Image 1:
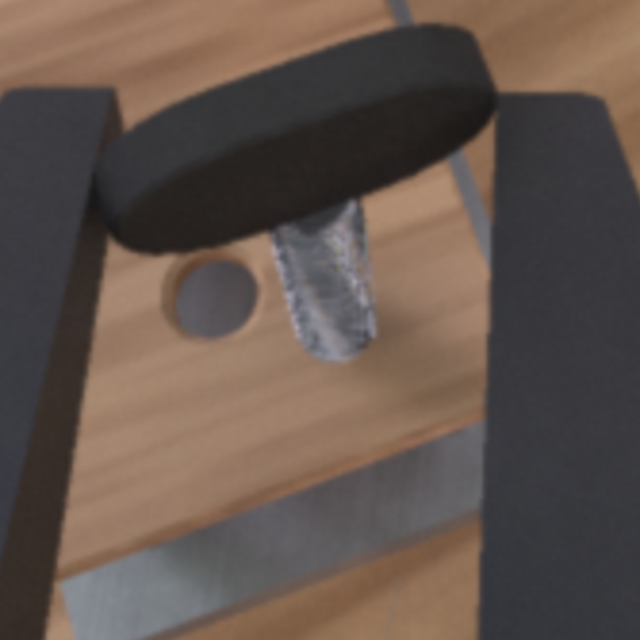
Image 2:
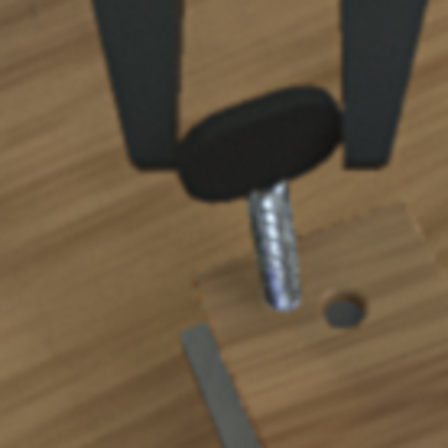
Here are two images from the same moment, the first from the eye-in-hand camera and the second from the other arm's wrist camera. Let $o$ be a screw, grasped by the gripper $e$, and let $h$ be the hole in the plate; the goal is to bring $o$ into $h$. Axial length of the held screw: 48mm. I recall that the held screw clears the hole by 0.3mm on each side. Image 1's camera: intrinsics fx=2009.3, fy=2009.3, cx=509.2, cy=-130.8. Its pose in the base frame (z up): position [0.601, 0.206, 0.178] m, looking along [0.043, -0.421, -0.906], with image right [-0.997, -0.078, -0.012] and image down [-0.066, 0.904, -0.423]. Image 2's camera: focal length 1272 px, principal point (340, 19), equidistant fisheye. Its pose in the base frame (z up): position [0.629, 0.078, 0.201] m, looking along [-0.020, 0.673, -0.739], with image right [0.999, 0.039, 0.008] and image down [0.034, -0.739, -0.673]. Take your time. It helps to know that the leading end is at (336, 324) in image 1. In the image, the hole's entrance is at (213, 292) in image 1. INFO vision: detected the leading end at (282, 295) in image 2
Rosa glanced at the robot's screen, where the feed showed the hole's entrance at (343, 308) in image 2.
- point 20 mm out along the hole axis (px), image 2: (344, 238)
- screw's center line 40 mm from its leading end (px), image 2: (260, 147)
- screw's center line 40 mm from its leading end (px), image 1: (301, 146)
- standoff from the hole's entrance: 0 mm
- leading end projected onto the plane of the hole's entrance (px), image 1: (337, 324)
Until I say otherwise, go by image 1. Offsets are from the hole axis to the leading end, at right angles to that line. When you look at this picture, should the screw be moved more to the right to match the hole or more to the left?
left
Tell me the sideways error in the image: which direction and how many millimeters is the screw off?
Right, 9 mm
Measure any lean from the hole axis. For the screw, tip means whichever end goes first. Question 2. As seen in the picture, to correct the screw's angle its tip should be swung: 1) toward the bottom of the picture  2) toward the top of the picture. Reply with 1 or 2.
2
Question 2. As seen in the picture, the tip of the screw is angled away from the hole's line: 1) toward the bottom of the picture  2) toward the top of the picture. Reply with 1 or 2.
1
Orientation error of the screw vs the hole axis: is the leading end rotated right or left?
left
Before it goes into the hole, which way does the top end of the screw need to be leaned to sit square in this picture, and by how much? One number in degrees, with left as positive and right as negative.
2°
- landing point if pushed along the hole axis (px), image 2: (282, 296)
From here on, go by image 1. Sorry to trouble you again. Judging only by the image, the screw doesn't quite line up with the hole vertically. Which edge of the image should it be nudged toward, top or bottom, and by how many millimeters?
Top, 2 mm
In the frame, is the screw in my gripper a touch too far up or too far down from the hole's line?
down
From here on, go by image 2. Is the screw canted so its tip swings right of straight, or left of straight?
Right
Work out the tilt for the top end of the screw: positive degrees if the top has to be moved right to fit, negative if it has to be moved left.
+2°
